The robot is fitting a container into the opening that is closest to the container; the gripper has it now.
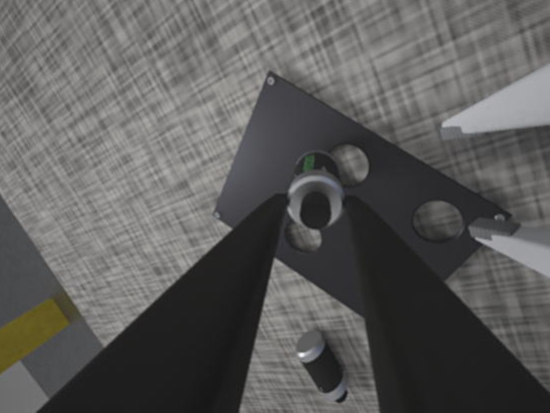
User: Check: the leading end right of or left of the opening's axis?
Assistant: Left

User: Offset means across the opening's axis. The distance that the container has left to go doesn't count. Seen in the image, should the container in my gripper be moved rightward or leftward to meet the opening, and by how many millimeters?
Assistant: Rightward, 18.5 mm

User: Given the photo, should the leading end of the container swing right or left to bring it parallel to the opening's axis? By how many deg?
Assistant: 17° right

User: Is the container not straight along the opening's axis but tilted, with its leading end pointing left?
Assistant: Yes

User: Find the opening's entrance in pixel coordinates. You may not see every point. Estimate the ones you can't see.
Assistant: [346, 166]

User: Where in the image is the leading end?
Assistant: [316, 170]

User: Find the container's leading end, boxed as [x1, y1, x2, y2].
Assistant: [298, 152, 334, 186]

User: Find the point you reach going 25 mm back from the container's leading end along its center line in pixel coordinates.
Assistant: [316, 181]

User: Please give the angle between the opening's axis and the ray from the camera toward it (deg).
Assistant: 21

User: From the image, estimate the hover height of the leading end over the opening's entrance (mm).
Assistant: 15.8

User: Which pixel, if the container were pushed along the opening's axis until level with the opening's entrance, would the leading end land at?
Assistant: [322, 163]

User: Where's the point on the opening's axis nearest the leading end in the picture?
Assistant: [341, 172]
